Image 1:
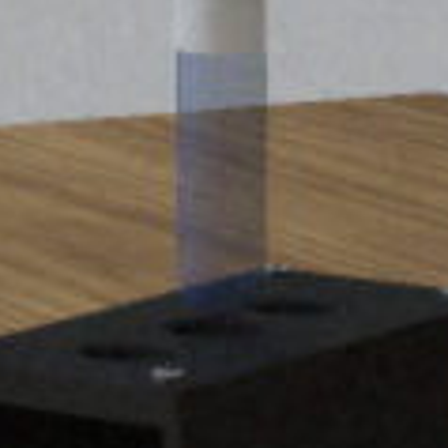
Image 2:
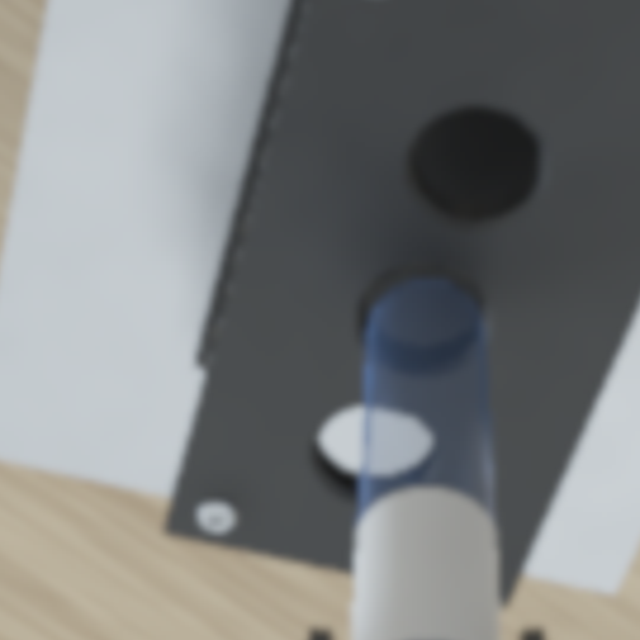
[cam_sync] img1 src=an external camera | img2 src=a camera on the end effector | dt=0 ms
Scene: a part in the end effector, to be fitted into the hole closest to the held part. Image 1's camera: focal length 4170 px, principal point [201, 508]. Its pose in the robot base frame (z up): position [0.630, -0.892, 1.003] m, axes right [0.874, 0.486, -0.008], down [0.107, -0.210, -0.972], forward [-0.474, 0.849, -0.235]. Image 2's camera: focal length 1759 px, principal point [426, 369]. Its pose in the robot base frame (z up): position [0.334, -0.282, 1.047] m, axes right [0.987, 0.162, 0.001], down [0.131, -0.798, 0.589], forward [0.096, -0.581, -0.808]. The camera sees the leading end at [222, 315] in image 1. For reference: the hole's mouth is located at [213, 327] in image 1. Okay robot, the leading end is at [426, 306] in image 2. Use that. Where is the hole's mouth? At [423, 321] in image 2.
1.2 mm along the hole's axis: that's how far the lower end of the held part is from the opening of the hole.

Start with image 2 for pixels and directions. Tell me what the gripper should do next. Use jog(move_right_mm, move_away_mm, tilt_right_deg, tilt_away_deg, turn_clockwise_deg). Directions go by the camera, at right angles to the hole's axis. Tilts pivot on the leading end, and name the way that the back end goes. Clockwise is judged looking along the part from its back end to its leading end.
jog(-0.3, 2.8, 0, 0, 0)
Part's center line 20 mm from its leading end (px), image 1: [221, 174]
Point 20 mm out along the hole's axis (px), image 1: [212, 186]
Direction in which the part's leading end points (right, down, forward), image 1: [0.01, 0.97, 0.23]
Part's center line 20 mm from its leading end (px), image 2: [426, 420]
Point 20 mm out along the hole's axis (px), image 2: [423, 435]
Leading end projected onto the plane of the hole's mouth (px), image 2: [426, 299]
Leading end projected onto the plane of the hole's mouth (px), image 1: [222, 323]

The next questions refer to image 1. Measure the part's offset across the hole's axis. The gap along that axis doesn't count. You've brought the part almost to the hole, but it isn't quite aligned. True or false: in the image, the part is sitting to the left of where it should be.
False
